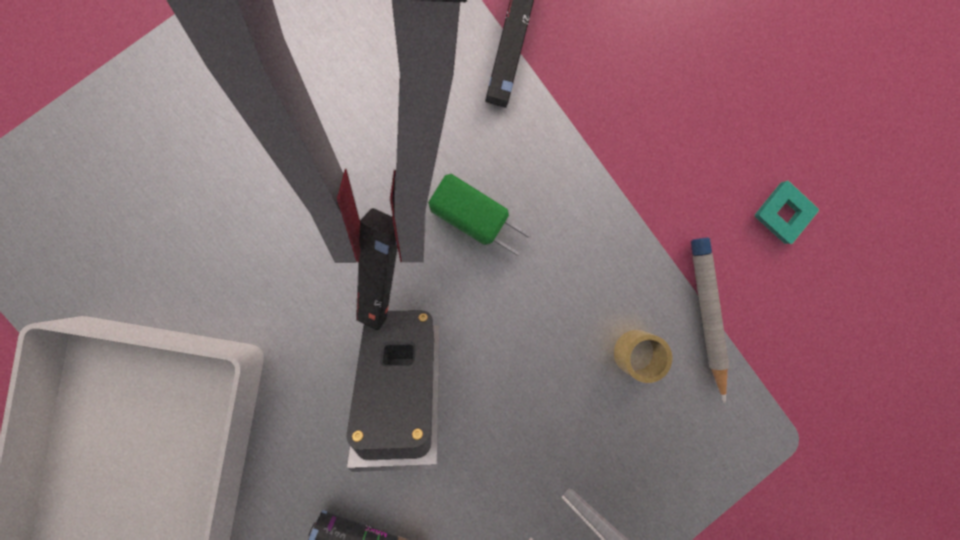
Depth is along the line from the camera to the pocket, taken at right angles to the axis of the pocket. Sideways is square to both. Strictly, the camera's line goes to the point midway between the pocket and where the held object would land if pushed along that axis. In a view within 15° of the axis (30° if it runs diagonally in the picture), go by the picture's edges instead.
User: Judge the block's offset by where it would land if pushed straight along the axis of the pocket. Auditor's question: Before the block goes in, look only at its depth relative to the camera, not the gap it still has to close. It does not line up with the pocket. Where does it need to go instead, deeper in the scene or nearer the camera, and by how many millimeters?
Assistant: Nearer the camera, 23.0 mm

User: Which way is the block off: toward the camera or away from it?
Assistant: Away from the camera, 23.0 mm.

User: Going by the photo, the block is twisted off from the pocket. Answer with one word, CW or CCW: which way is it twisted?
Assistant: CW

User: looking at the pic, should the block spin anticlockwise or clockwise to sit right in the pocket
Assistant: anticlockwise

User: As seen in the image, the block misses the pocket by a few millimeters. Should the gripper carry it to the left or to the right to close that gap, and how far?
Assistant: To the right, 8.3 mm

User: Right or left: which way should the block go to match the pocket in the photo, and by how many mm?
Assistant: Right, 8.3 mm

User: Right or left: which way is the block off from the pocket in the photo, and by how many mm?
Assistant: Left, 8.3 mm

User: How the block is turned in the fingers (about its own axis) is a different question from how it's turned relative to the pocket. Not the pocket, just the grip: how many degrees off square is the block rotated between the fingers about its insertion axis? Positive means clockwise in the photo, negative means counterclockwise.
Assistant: 23°

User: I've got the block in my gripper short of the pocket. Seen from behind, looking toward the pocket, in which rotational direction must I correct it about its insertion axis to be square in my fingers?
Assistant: Counter-clockwise

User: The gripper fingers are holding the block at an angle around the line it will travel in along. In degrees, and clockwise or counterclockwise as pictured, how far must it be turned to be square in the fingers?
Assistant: 23 degrees, counterclockwise

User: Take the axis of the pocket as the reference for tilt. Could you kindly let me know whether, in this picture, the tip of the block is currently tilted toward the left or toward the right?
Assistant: The tip is tilted toward the left.
